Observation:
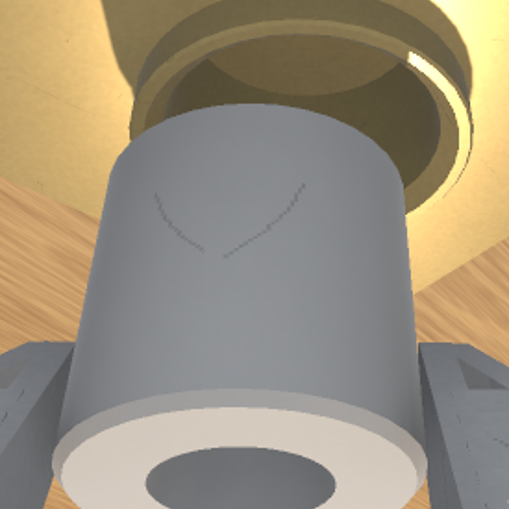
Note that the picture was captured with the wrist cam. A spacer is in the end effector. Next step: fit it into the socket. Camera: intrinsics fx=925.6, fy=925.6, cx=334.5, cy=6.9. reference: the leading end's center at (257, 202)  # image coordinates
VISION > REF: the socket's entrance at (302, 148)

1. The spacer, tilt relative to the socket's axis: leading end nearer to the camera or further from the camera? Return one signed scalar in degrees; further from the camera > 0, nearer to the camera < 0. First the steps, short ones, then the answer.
If it were straight, the spacer would be seen about 53° from end-on
It's seen about 54° from end-on
Its rear end leans 54 - 53 = 1° further from the camera, so its leading end points nearer to the camera
Final answer: -1
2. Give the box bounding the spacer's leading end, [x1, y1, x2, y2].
[108, 103, 403, 281]
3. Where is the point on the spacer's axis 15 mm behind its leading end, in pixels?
(250, 327)
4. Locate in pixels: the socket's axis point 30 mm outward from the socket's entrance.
(296, 398)
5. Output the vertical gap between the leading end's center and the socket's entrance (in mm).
7.7
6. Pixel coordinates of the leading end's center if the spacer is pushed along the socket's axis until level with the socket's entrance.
(260, 148)
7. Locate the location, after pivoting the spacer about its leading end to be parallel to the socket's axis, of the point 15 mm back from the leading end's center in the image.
(248, 326)
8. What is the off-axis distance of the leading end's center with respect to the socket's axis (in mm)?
4.9
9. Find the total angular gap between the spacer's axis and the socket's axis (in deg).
1
